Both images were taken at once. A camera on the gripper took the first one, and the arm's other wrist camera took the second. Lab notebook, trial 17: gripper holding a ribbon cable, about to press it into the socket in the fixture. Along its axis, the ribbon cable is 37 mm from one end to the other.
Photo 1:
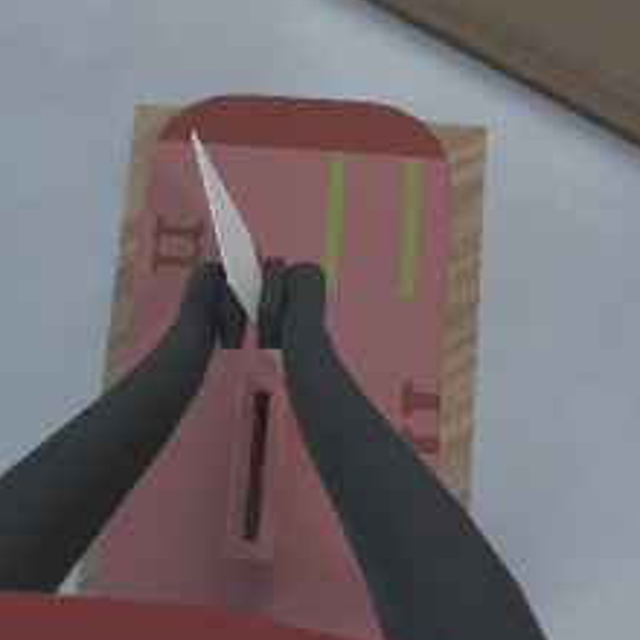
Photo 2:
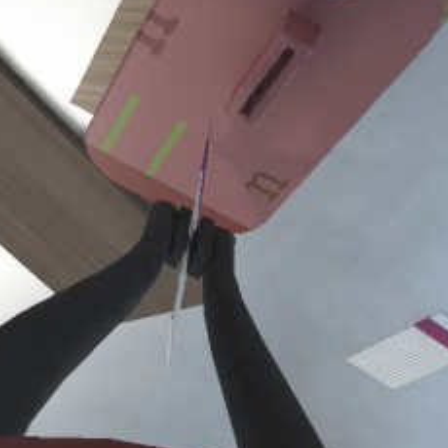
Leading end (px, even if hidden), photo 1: (283, 332)
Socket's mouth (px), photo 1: (256, 465)
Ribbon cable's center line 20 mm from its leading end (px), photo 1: (248, 271)
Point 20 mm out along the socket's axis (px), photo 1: (247, 426)
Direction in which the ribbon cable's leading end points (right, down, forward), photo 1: [0.15, 0.36, 0.92]
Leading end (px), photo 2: (208, 150)
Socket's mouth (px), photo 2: (265, 84)
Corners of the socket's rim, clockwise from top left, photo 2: (286, 47), (295, 53), (247, 117), (238, 112)
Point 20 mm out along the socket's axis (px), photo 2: (232, 172)
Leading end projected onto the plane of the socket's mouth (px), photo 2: (217, 127)
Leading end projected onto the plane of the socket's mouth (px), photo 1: (285, 345)
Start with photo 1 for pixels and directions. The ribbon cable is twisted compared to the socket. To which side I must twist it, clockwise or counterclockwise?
Clockwise
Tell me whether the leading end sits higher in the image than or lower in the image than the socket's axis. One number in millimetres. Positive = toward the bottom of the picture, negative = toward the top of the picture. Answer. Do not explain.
-14.7
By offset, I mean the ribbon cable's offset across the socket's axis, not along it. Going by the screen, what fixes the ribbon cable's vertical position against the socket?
Bring it lower
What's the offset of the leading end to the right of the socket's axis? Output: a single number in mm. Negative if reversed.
3.2
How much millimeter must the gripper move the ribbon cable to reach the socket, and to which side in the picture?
3.2 mm to the left
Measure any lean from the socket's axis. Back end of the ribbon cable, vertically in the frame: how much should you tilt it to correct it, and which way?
3°, down
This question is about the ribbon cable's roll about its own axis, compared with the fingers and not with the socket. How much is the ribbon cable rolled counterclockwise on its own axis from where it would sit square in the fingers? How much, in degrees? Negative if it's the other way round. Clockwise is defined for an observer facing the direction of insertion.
14
